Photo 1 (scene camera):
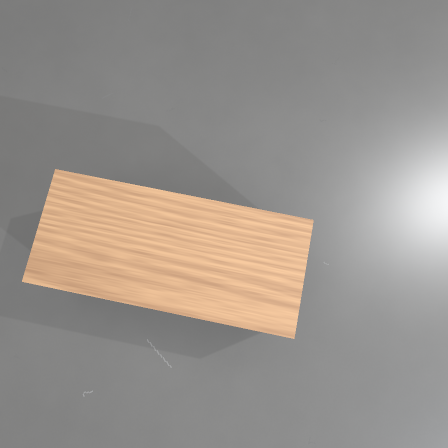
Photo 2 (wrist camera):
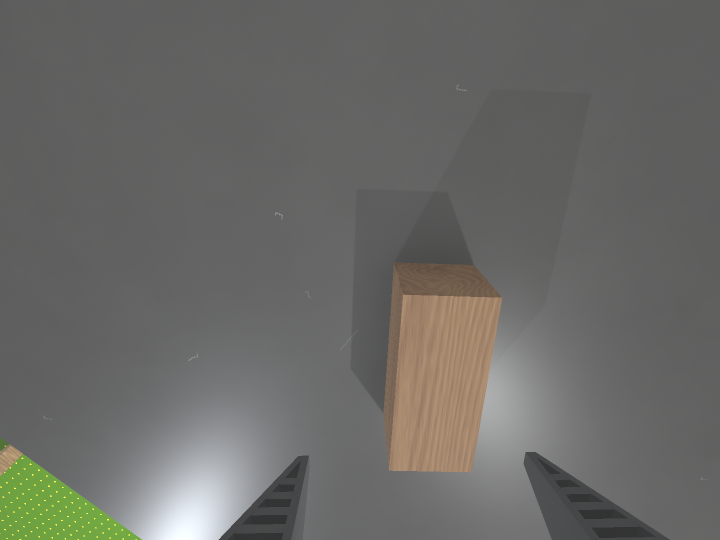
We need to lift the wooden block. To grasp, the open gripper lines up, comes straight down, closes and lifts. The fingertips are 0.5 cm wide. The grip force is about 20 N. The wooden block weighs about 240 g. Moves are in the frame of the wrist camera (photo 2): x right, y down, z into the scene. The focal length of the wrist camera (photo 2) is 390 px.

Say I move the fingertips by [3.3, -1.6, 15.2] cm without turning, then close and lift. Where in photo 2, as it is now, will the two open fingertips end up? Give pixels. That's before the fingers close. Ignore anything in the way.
[384, 331] and [479, 330]

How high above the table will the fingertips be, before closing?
1.6 cm

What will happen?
It's held firmly, and lifts cleanly.

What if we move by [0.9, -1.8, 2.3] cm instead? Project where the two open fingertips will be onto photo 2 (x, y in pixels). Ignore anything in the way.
[342, 380] and [523, 377]

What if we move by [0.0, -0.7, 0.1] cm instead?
[309, 438] and [523, 435]

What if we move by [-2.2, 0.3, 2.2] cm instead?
[255, 438] and [437, 435]

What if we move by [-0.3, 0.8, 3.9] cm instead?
[314, 432] and [476, 430]
